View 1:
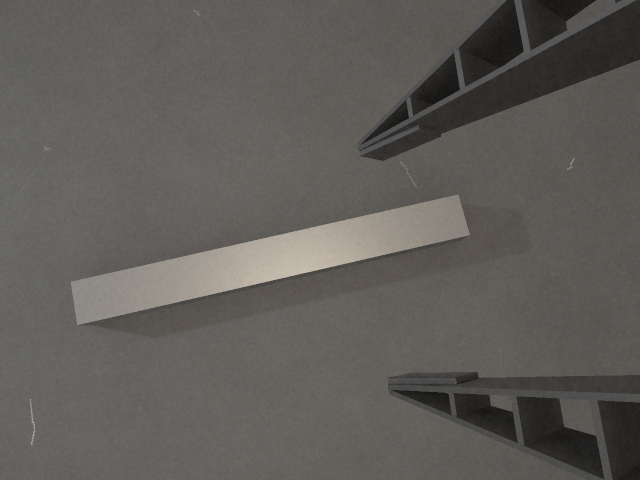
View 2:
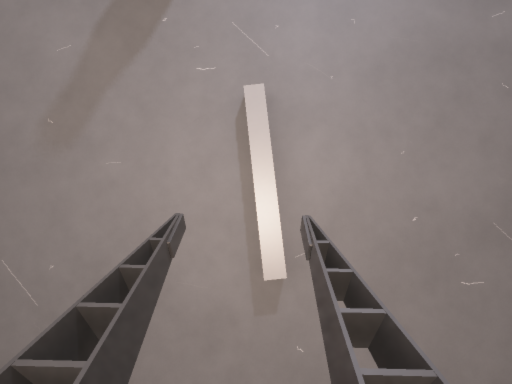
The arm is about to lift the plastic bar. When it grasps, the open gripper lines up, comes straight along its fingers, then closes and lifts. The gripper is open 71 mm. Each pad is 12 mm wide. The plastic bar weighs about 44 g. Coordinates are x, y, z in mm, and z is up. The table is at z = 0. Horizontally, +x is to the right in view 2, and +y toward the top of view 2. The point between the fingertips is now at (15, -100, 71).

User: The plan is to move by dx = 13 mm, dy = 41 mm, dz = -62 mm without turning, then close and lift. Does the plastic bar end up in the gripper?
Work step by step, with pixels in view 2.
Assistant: Open fingertips: (222, 175) and (301, 176)
Their height above the table: 9 mm
Way in: clear.
The fingers overlap it by 13 mm from their tips.
Width at the pads: 20 mm
Once gripped, the pads press on it head-on.
Weight: about 44 g
Center of mass: (263, 177)
The pads can hold that.
Answer: Yes
